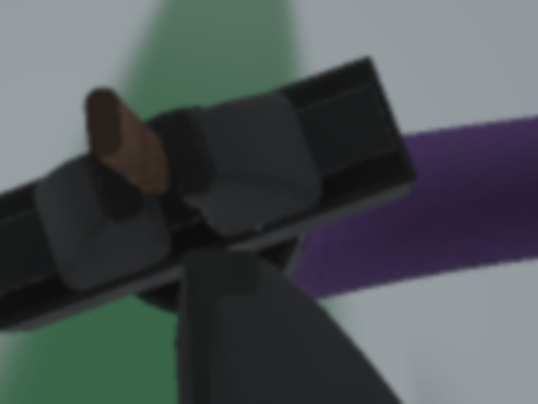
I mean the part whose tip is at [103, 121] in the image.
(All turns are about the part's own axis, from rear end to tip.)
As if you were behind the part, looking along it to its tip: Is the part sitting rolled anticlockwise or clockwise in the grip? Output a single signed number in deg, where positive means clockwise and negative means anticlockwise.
-15
